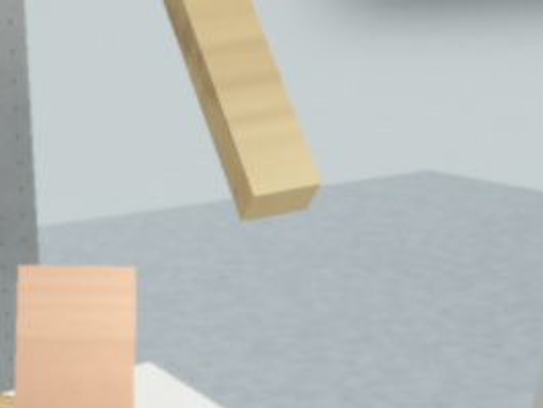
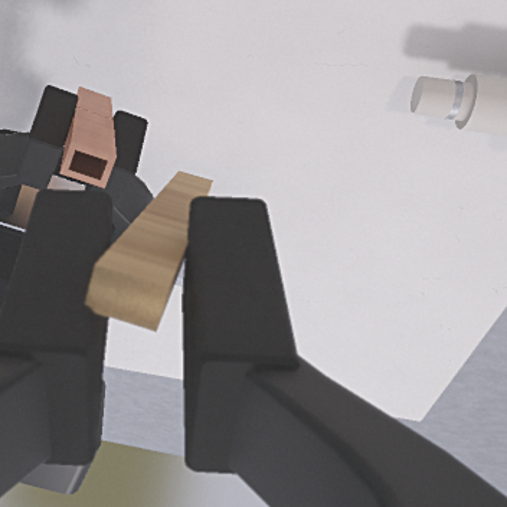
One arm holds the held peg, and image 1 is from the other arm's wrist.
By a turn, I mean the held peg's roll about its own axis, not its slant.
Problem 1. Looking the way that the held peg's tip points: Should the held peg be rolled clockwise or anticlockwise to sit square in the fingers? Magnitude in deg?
Anticlockwise, 12 degrees
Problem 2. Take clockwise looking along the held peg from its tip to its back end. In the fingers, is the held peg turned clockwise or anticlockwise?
Anticlockwise
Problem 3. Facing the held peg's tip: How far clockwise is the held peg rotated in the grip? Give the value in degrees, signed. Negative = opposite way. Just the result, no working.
-12
